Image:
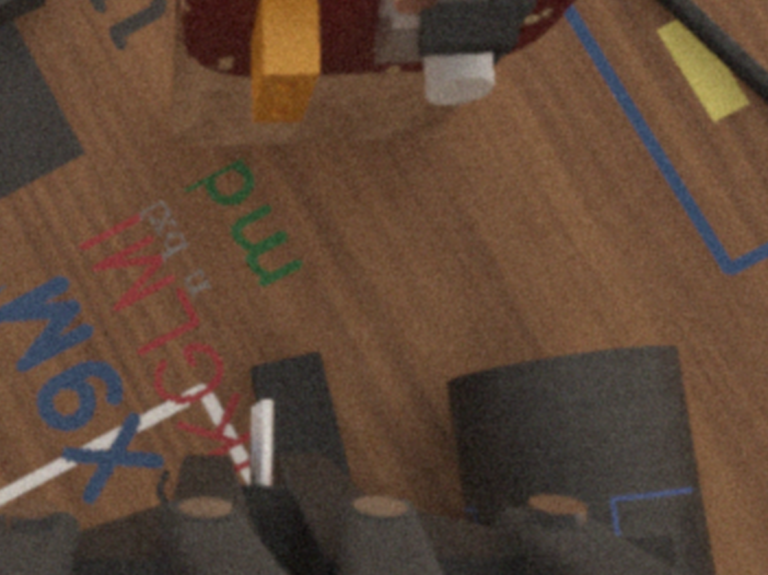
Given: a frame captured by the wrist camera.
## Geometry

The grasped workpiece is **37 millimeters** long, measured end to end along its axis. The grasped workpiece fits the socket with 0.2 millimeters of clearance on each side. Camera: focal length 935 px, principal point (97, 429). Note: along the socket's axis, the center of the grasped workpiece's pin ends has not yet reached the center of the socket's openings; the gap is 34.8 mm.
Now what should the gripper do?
Swing the grasped workpiece's tail end 2.7° to the right, pivoting on its tip. Roll it 2.4° anticlockwise, as seen from its tail end. Shift the grasped workpiece 3.2 mm to the right and 2.5 mm away from the viewer. Then push it straight in.
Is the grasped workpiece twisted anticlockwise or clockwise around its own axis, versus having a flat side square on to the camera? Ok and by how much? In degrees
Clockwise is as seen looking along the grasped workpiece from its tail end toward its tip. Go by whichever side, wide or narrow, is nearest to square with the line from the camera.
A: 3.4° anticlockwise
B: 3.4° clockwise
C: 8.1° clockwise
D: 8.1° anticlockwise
C
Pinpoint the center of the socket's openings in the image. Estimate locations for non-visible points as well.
(284, 100)
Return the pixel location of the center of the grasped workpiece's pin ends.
(262, 404)
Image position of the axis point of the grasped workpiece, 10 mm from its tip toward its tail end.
(259, 496)
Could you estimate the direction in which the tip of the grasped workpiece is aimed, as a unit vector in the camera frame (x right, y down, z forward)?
[0.04, -1.00, 0.06]
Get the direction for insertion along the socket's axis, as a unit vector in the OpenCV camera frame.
[-0.01, -1.00, 0.08]
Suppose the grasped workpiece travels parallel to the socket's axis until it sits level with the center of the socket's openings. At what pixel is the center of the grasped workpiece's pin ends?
(255, 93)
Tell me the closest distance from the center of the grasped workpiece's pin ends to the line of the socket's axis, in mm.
4.0
